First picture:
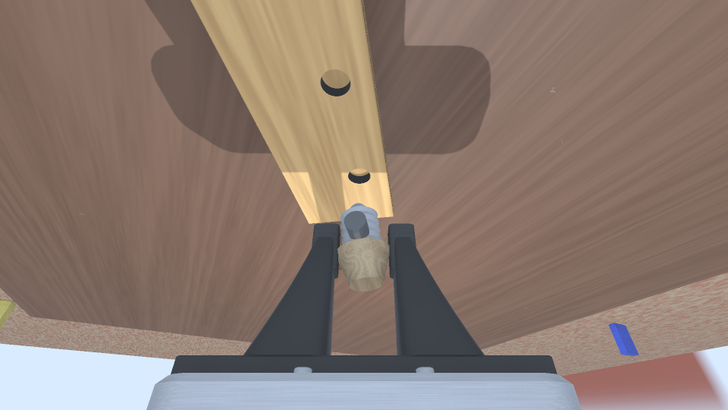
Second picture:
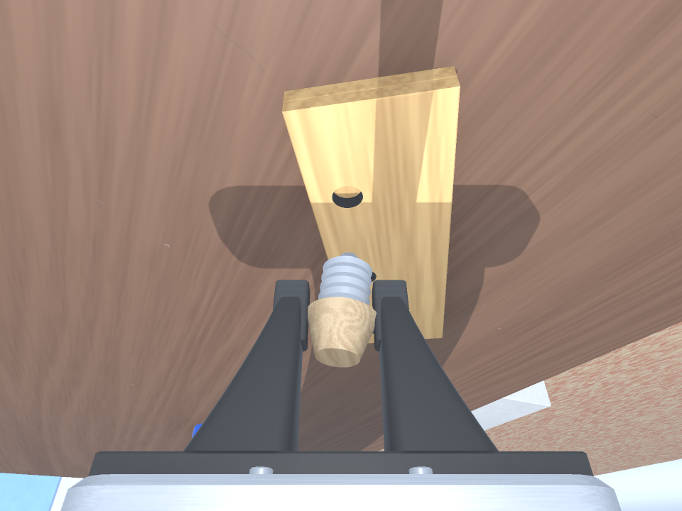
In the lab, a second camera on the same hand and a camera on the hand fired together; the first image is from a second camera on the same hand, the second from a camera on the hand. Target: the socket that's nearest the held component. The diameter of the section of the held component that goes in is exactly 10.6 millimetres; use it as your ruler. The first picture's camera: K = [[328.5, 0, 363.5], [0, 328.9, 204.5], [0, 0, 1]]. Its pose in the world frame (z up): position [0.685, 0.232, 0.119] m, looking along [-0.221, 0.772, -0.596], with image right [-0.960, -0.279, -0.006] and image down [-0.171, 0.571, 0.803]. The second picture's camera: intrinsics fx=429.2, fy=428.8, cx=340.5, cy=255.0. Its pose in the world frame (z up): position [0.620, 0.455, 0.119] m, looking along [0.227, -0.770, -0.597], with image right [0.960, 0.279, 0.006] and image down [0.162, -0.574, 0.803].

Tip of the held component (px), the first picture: (357, 206)
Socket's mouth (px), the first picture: (359, 176)
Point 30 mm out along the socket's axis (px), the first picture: (358, 227)
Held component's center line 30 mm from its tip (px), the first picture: (365, 269)
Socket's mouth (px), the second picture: (347, 197)
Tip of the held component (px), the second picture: (349, 257)
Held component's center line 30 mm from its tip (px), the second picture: (339, 338)
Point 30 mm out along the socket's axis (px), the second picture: (348, 265)
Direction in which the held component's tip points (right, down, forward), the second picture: [0.10, -0.80, 0.60]
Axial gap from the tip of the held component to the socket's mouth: 22.6 mm
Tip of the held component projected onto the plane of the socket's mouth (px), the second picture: (348, 207)
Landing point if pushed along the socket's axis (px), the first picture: (358, 168)

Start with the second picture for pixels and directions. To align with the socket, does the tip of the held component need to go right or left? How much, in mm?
Left, 0.1 mm

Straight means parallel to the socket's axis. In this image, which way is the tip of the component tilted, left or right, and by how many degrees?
Right, 6 degrees

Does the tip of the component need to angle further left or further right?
Further left

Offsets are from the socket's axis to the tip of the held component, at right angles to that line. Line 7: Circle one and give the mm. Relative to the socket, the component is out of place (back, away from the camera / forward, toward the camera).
Back, away from the camera, 5.4 mm

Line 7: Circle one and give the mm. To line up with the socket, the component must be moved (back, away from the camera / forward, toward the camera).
Forward, toward the camera, 5.4 mm
